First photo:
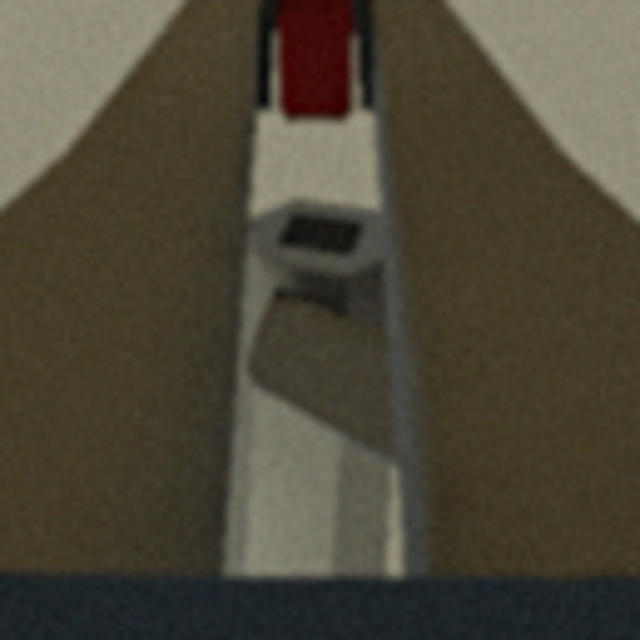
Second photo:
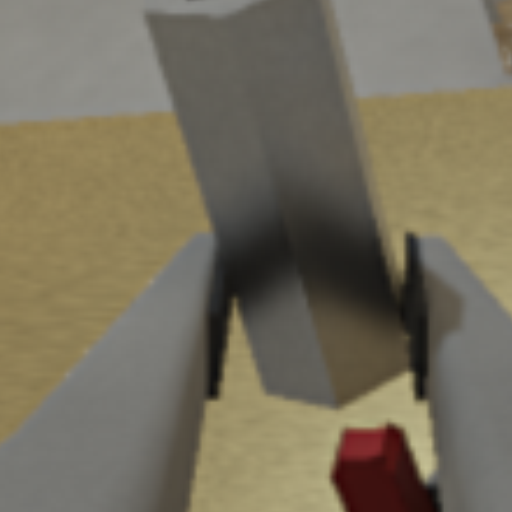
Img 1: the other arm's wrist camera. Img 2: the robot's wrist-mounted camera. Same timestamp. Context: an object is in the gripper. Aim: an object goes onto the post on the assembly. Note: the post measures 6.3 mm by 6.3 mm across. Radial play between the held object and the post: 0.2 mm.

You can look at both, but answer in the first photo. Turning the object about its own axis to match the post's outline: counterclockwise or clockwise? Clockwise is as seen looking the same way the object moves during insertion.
clockwise
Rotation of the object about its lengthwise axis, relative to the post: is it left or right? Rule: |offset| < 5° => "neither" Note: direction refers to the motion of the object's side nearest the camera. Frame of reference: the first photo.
left
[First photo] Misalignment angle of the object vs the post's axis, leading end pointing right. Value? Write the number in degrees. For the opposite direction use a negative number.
3
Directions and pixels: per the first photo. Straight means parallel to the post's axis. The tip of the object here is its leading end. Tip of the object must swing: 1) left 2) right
1
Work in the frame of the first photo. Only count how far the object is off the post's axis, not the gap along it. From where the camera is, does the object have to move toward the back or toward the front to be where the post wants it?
back
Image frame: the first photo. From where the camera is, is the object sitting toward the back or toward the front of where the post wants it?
front
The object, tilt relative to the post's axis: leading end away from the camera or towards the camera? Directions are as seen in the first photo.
away
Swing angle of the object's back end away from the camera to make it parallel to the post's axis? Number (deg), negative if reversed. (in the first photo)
4
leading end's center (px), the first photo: (321, 233)
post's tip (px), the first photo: (315, 110)
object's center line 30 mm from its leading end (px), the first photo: (304, 542)
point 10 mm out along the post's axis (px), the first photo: (315, 215)
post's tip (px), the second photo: (363, 442)
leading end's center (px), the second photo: (339, 357)
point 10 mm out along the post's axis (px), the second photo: (331, 363)
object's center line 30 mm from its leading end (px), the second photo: (256, 61)
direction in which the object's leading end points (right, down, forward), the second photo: [0.22, 0.85, 0.49]
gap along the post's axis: 11.1 mm
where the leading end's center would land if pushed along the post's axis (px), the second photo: (374, 446)
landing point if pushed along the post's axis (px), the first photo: (321, 117)
